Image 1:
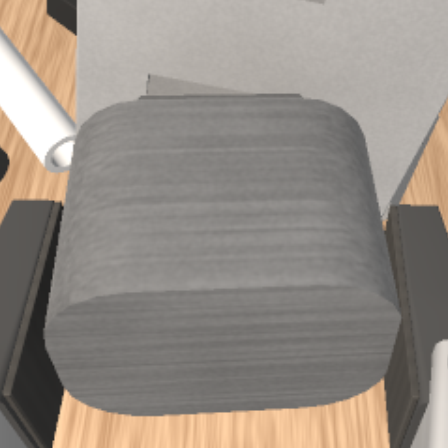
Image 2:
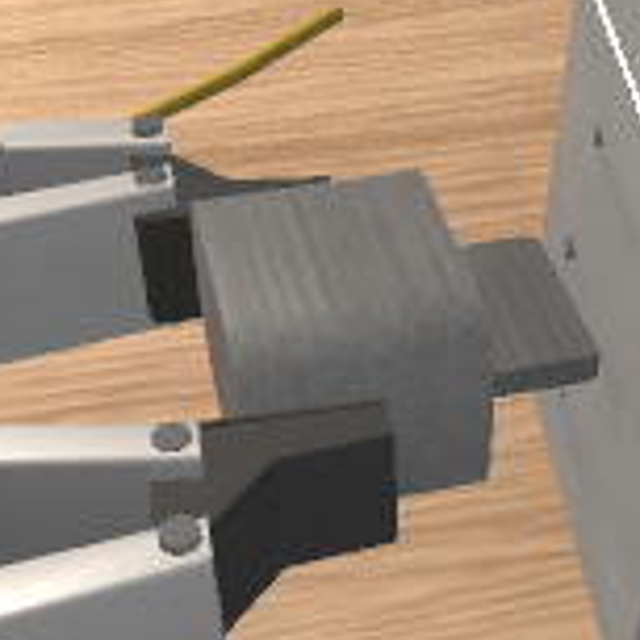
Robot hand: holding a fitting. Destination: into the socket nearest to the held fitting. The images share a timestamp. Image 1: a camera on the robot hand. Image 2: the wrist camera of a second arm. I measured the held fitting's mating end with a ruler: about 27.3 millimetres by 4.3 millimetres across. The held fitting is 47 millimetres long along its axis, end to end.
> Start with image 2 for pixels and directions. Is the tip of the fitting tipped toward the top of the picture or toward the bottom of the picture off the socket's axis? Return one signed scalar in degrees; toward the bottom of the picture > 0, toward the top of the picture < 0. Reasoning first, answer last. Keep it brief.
Tip at x=566, y=303
30 mm back along its center line: x=349, y=339
If it were straight, that would be at x=346, y=330
The difference has a component of 9.9 px toward the bottom of the picture
At about 7.57 px/mm, that's 9.9 / 7.57 = 1.3 mm
Its back end leans asin(1.3 / 30) = 2° that way, so its tip points toward the top of the picture
Answer: -2
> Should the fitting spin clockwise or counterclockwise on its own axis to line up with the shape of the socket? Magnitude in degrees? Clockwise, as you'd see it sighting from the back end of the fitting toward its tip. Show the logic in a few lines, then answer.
Across its tip, its midline runs from x=565, y=315 to x=567, y=291
Matched to the socket, that would run from x=564, y=313 to x=568, y=293
So it's rolled about 11° counterclockwise
Answer: Clockwise, 11°
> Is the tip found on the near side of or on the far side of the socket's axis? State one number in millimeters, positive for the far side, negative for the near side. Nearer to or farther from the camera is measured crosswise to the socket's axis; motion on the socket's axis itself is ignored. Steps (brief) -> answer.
Image 2: tip at x=566, y=303, socket at x=591, y=322
Image 1: tip at x=221, y=104, socket at x=231, y=102
Let g be the gap along the axis, d the offset away from image 2's camera, and s the offset downward in image 2
s ≈ -2.9 mm
In image 2 it looks 3.1 mm out along the axis: 0.97 g + 0.24 d = 3.1
In image 1 it looks -1.6 mm across the axis (right is positive): -0.72 d + 0.69 s = -1.6
Solving: g = 3.3 mm, d = -0.6 mm
Answer: -0.6
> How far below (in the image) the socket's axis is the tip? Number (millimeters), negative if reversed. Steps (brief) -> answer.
Tip at x=566, y=303, socket at x=591, y=322
Gap along the axis ≈ 3.3 mm
Pushed straight in, it lands at x=589, y=300
Its miss has a component of 21.7 px toward the top of the picture
Scale that way ≈ 7.39 px/mm
Offset = 21.7 / 7.39 = 2.9 mm
Answer: -2.9
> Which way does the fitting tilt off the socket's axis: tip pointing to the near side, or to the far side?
Far side
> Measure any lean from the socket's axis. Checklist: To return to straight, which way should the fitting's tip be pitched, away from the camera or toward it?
The tip should be pitched 4° toward the camera.
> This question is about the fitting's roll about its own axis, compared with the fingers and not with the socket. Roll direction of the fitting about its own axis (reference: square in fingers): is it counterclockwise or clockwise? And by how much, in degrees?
Clockwise, 2°
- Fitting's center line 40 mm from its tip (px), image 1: x=227, y=308
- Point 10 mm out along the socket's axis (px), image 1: x=228, y=144
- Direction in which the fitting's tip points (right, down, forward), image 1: [-0.08, -0.78, 0.62]
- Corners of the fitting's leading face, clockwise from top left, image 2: x=537, y=236, x=600, y=351, x=597, y=375, x=535, y=260
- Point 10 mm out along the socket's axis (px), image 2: x=519, y=331
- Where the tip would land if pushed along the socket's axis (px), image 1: x=222, y=90
